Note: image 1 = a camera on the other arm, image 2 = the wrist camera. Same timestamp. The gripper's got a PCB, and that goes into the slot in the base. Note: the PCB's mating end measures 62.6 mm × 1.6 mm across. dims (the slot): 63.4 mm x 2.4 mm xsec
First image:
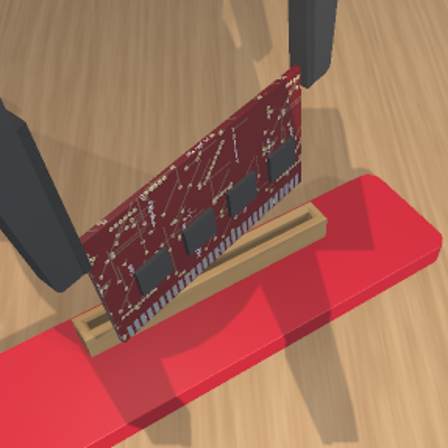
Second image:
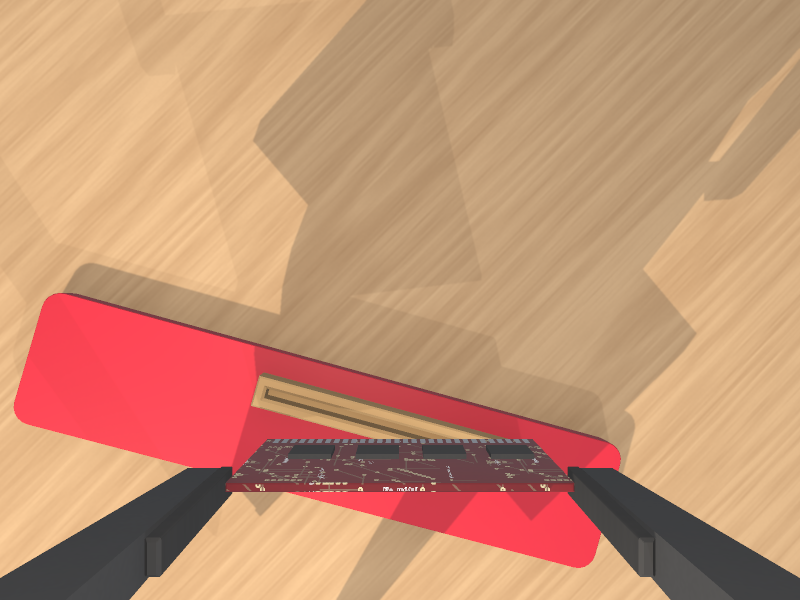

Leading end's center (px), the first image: [217, 255]
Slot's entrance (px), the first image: [206, 265]
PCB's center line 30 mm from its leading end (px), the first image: [199, 160]
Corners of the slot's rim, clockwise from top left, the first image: [86, 320], [307, 210], [312, 216], [91, 327]
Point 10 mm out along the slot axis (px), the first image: [202, 237]
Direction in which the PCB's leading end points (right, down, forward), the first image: [0.02, 0.50, 0.86]
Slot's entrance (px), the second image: [391, 428]
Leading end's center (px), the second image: [399, 442]
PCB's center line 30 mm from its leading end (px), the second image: [399, 481]
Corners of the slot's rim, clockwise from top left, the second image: [267, 389], [515, 456], [513, 465], [264, 398]
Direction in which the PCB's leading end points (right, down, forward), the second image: [0.00, 0.00, 1.00]
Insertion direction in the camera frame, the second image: [-0.06, 0.00, 1.00]
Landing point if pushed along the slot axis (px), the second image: [399, 438]
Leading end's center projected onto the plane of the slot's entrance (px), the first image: [218, 266]
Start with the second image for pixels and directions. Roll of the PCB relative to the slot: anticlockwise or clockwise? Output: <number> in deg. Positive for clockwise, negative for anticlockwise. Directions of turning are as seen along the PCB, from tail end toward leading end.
-16
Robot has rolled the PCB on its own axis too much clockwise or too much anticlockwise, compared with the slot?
anticlockwise
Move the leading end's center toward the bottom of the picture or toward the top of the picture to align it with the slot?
Up
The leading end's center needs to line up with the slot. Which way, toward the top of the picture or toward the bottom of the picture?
Up
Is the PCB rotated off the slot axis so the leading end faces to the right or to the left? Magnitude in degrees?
Right, 3 deg
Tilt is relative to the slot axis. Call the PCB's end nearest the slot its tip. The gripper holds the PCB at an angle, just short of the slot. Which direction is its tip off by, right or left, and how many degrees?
Right, 3 degrees
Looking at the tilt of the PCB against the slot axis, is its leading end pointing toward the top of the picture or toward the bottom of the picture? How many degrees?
0 deg
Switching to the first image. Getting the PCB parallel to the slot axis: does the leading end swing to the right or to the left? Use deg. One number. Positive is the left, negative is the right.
2
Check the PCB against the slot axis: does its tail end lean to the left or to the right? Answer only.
Left
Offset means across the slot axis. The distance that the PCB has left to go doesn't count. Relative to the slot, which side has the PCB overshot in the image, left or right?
Right
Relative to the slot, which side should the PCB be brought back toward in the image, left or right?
Left
